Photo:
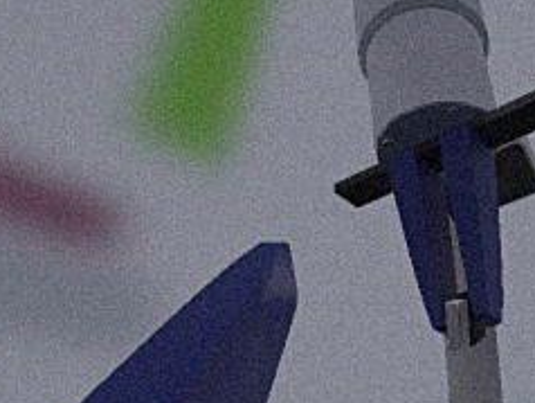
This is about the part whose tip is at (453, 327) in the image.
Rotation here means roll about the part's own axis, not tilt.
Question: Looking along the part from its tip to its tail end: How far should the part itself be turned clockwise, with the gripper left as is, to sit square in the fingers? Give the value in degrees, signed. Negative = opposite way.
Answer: -16
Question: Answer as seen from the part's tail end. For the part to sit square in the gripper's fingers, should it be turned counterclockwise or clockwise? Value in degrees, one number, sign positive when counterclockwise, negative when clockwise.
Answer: -16
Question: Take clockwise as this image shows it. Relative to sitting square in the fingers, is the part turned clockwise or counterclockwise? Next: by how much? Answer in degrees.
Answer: 16° clockwise
